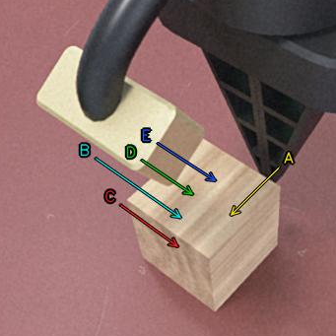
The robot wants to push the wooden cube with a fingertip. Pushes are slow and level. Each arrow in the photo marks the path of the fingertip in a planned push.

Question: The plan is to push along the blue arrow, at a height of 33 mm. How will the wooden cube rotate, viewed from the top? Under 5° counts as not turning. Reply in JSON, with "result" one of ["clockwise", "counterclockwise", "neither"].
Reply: {"result": "clockwise"}
